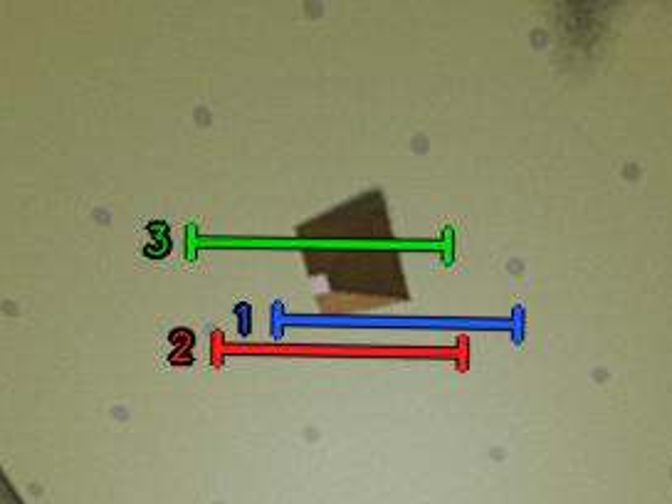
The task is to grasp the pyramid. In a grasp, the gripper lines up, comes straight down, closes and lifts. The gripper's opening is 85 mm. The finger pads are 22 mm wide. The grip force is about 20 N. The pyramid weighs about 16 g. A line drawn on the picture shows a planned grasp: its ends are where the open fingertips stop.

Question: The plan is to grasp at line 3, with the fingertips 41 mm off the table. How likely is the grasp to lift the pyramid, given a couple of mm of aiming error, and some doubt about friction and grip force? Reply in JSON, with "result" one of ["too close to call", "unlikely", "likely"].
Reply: {"result": "likely"}
